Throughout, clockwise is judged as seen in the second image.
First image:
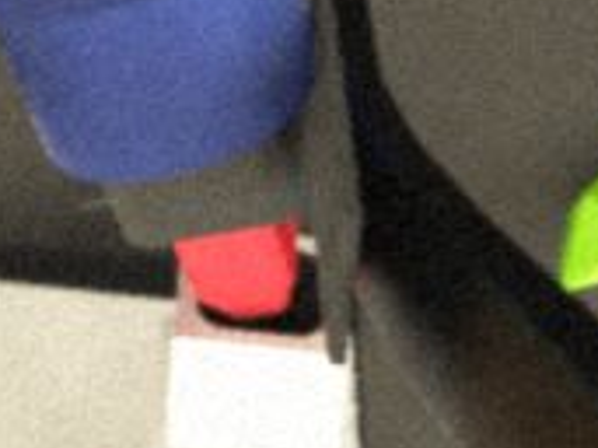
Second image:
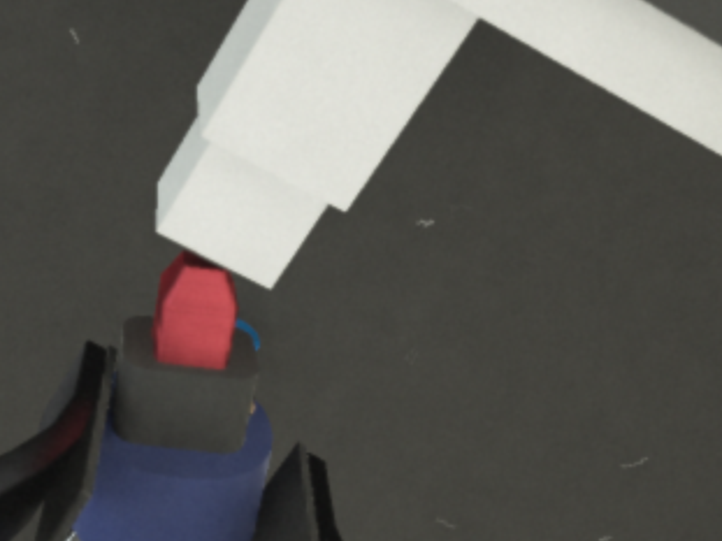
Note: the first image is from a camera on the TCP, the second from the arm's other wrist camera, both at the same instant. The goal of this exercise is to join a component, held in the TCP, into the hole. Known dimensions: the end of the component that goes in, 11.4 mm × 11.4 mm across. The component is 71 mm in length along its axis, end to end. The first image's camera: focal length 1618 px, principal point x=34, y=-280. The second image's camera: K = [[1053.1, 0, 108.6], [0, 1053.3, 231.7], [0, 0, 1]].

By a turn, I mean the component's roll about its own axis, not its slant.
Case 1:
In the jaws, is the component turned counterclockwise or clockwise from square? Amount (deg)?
5 deg counterclockwise
